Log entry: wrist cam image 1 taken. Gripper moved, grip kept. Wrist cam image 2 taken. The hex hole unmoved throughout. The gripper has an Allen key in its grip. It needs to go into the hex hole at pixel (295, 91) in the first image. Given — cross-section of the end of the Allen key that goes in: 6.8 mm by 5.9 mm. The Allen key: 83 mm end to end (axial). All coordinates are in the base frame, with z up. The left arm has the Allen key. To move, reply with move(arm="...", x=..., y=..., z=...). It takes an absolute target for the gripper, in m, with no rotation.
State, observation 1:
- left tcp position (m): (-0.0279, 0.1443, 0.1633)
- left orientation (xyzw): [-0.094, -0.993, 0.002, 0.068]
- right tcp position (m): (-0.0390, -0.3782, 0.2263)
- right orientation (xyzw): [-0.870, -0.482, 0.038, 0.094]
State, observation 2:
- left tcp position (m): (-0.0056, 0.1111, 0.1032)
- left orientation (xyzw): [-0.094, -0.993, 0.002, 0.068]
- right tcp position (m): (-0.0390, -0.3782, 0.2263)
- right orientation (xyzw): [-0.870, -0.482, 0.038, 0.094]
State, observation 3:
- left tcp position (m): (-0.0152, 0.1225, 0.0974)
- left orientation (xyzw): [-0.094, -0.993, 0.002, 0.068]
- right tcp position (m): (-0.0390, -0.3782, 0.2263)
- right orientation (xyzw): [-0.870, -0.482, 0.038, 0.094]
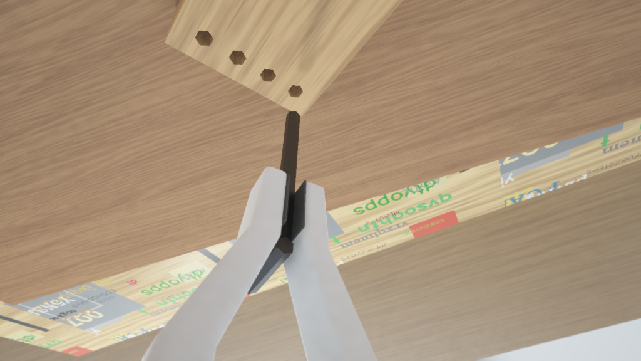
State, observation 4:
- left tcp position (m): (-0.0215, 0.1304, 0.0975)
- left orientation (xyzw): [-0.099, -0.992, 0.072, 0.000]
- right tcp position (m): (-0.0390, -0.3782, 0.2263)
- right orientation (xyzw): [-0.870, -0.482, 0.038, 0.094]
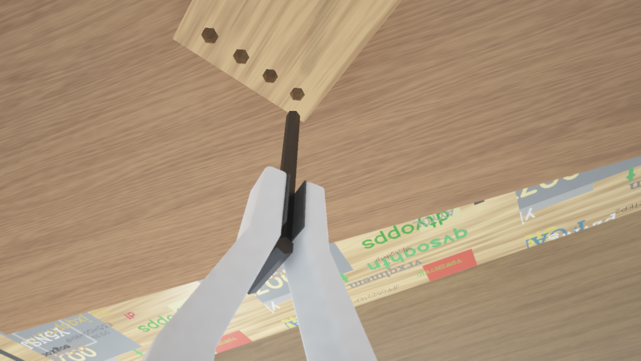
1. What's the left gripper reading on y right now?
0.1304

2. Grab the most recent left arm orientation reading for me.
[-0.099, -0.992, 0.072, 0.000]

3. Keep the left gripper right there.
move(arm="left", x=-0.0215, y=0.1304, z=0.0975)
